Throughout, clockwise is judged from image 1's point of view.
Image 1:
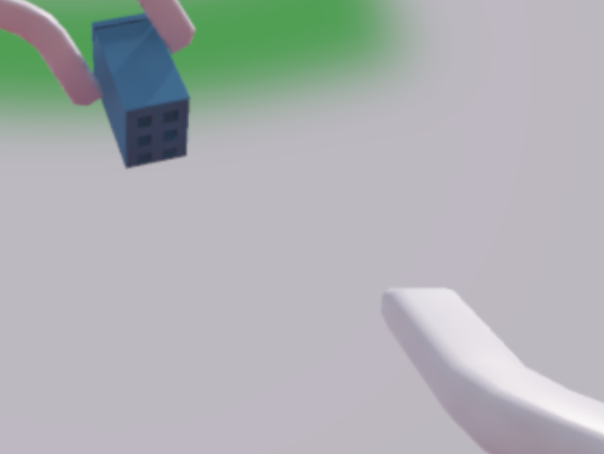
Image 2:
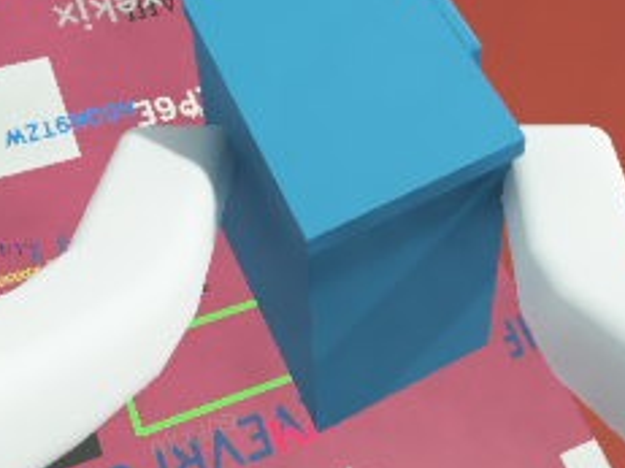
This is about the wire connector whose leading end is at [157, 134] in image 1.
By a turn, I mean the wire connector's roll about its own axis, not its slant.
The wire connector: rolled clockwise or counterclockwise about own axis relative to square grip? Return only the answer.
Clockwise

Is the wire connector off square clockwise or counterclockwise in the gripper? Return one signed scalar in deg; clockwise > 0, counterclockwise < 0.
27.9
